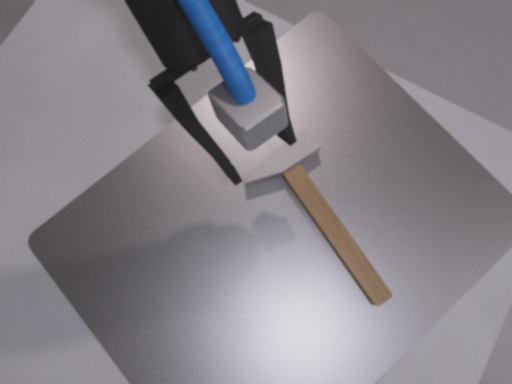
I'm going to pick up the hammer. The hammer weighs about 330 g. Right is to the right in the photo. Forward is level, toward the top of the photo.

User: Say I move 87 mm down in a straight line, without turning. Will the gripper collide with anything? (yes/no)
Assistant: yes
